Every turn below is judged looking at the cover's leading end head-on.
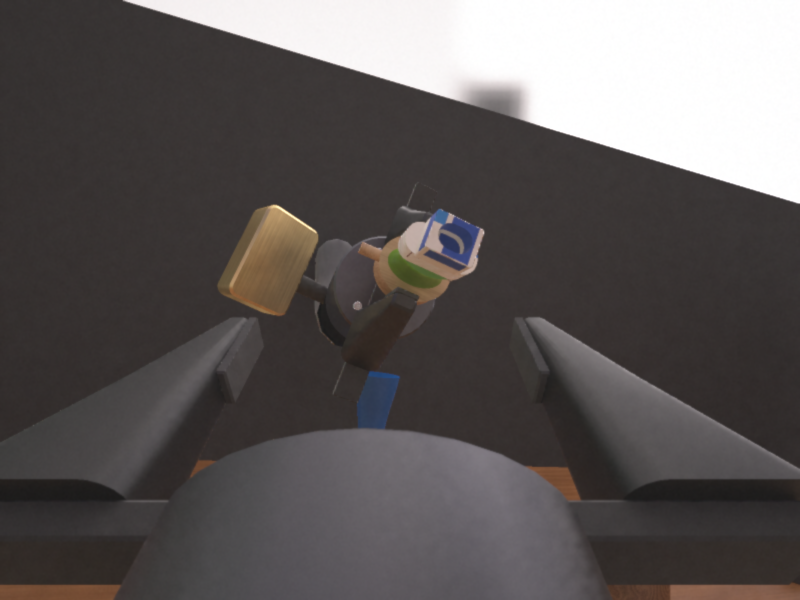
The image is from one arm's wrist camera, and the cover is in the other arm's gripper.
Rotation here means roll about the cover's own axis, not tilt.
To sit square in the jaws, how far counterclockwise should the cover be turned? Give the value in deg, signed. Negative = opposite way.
0
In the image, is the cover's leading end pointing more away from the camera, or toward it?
toward
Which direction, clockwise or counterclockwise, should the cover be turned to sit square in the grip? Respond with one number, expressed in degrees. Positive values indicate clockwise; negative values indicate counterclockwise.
0
